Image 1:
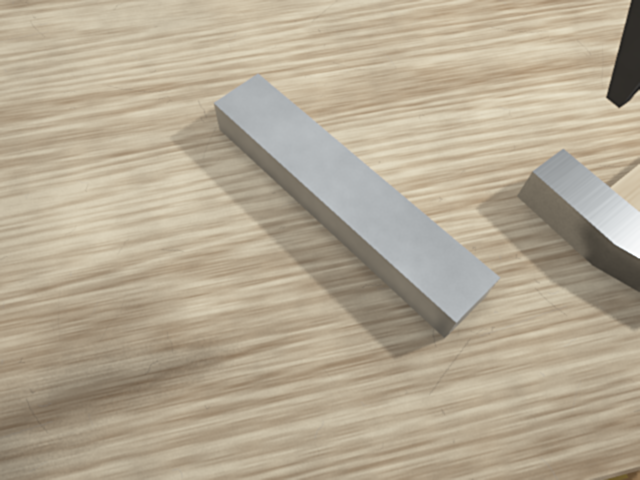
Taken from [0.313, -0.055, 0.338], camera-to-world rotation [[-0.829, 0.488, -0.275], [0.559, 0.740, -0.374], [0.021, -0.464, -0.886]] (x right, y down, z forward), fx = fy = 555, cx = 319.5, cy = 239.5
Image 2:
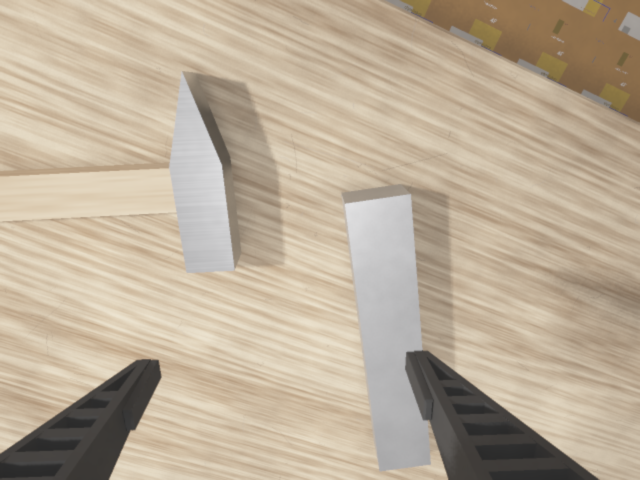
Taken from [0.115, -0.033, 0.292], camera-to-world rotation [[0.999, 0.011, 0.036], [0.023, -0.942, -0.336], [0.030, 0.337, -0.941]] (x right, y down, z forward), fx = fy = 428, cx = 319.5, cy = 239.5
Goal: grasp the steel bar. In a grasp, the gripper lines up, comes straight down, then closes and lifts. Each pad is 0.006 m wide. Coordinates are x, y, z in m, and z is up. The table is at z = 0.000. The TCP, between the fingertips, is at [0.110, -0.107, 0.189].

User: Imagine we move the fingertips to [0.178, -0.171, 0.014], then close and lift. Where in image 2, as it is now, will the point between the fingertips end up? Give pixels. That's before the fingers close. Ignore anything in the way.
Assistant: [389, 289]

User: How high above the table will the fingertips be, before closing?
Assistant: 0.014 m

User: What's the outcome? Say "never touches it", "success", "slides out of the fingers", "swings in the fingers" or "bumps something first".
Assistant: swings in the fingers
